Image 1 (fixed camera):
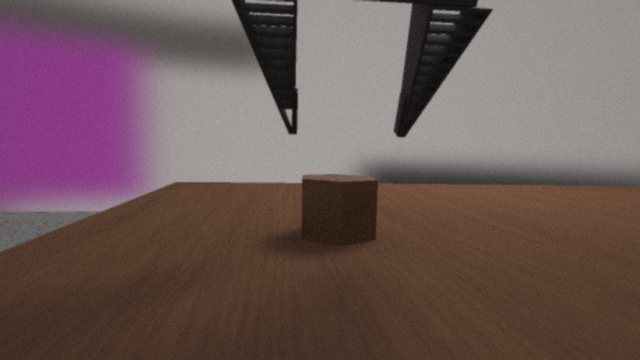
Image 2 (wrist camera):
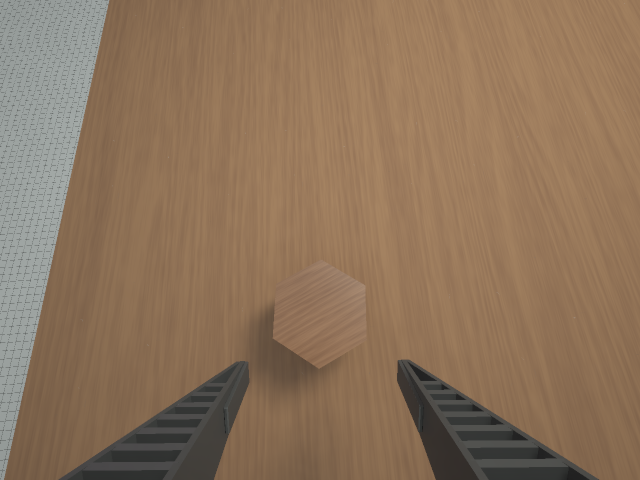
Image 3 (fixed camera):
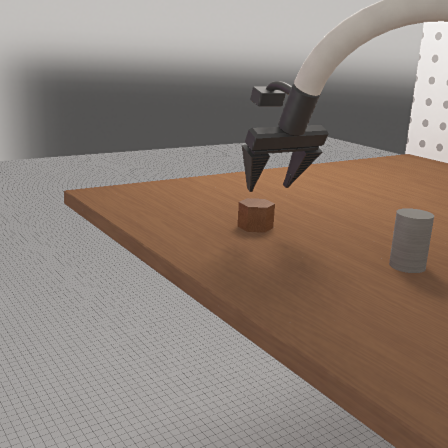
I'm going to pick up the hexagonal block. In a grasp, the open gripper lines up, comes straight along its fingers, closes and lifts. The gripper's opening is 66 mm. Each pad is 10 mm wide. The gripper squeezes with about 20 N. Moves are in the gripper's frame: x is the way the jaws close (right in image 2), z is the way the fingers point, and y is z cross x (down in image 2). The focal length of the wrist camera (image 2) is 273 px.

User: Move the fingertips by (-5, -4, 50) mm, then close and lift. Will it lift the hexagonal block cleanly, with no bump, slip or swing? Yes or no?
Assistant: Yes
